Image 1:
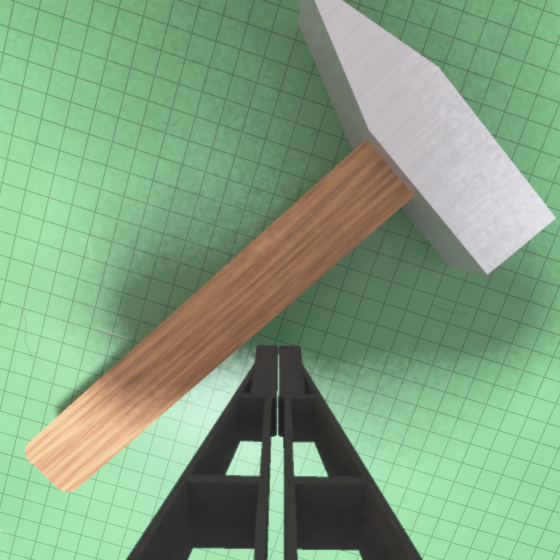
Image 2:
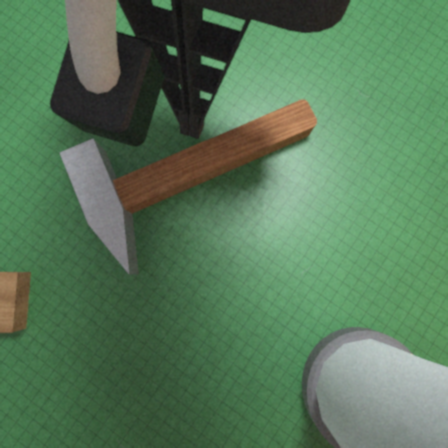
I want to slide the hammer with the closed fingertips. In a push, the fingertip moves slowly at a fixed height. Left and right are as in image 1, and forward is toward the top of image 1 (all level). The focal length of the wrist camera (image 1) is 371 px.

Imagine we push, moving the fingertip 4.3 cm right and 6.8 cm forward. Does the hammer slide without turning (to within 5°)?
No.

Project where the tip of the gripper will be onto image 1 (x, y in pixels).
(402, 175)

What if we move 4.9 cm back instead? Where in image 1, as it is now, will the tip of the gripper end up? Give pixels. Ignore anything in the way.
(278, 485)
